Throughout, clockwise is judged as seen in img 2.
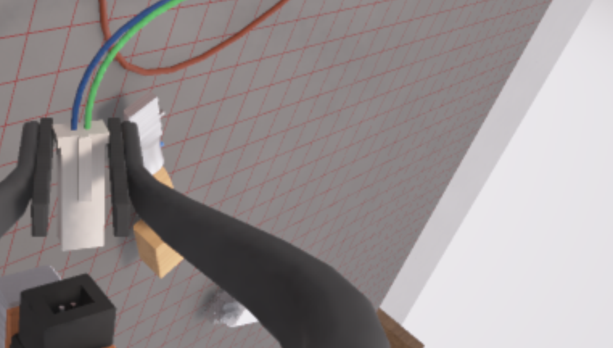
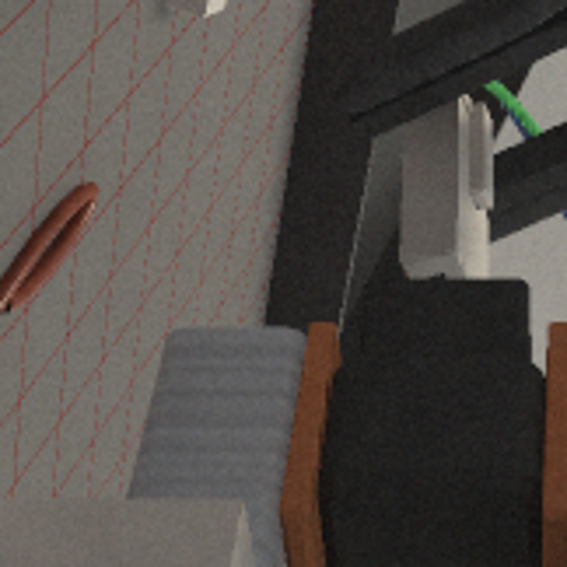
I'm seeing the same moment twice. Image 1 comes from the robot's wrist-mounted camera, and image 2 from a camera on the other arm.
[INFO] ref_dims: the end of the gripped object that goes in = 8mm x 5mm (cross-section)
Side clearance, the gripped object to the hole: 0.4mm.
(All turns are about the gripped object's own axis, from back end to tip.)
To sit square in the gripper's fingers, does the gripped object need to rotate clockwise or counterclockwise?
Counterclockwise
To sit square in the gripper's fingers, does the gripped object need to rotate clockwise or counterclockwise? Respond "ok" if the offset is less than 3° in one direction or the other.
Counterclockwise
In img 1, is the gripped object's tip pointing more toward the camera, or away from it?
Away
